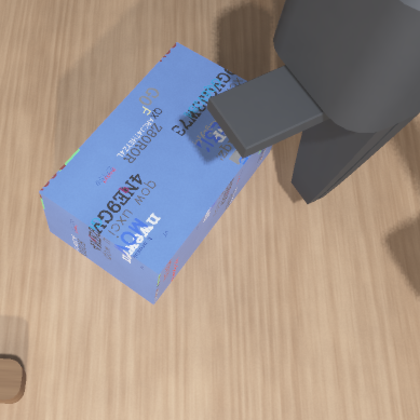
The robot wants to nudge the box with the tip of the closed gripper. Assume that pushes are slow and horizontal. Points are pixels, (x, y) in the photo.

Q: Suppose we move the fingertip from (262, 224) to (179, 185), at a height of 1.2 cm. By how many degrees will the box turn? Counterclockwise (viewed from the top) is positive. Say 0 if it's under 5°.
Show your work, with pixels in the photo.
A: In the photo, it goes mostly left.
The center of mass is at (165, 170). Projected to the push's height, it's at (164, 179).
The push's line passes through the center of mass.
Pushing left, through the center of mass, slides it with almost no turn.
Answer: 0
